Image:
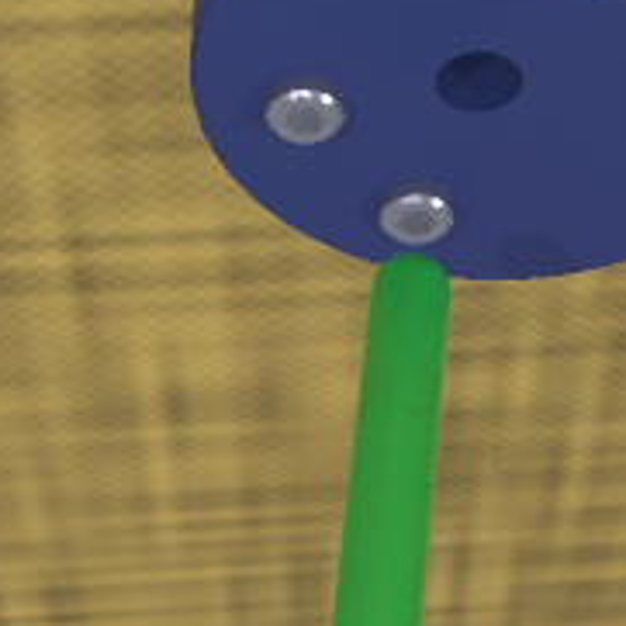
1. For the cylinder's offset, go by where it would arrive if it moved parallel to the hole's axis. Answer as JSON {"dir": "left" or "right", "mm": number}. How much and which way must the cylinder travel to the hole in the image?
{"dir": "right", "mm": 4.7}

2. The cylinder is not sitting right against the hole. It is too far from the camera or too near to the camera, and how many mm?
Too far from the camera, by 4.6 mm.

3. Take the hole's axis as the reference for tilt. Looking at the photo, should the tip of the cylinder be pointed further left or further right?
It should be pointed further left.
